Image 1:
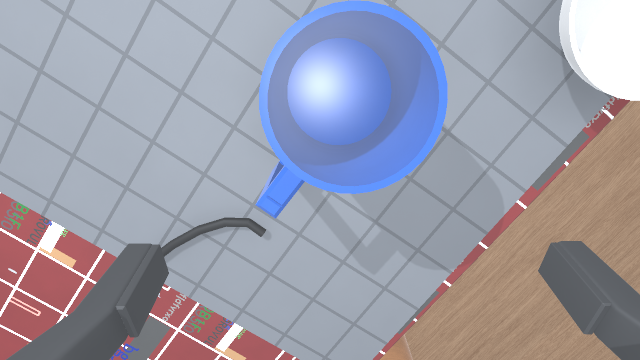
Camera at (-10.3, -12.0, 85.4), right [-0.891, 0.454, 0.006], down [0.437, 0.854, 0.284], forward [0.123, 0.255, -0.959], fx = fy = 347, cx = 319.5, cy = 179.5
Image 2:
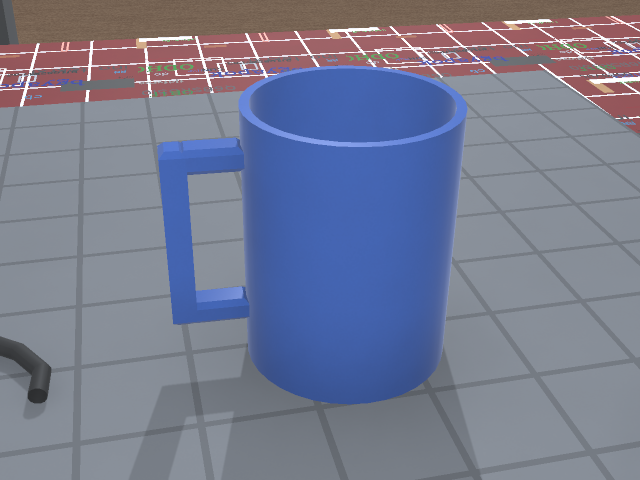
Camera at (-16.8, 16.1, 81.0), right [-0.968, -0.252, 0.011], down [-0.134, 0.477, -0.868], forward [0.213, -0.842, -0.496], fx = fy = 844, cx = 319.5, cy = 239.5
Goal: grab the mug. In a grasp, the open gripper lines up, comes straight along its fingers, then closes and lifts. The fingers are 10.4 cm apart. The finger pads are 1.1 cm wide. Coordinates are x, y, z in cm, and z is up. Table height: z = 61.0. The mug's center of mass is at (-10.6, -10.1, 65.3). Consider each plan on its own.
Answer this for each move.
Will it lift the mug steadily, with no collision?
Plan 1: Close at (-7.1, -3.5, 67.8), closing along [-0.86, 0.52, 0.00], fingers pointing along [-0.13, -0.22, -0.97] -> No.
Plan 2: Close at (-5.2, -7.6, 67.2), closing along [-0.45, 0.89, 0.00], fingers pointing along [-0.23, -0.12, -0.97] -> Yes.
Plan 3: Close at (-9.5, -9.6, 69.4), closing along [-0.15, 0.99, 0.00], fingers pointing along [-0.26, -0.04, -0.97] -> Yes.
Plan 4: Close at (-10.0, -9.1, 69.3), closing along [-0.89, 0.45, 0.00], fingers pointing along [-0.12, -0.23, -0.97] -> Yes.
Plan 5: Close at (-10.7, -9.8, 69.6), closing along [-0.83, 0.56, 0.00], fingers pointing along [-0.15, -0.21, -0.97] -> Yes.
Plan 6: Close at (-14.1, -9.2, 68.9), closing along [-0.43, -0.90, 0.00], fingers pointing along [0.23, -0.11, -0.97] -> No.
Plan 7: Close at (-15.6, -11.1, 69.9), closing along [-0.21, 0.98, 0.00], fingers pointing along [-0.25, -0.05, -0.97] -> No.
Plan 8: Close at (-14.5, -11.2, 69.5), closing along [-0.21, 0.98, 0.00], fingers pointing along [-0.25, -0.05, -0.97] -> No.
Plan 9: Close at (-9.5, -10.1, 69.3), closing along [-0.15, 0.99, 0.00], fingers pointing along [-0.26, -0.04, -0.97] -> Yes.
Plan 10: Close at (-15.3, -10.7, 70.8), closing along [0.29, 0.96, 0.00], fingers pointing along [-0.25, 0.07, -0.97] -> No.
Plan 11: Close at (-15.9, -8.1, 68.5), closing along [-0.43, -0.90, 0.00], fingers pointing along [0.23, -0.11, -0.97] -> No.
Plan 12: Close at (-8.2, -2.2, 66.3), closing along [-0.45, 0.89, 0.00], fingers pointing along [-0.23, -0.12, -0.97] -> No.
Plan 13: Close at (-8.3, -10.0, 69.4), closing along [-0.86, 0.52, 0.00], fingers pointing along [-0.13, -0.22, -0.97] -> No.
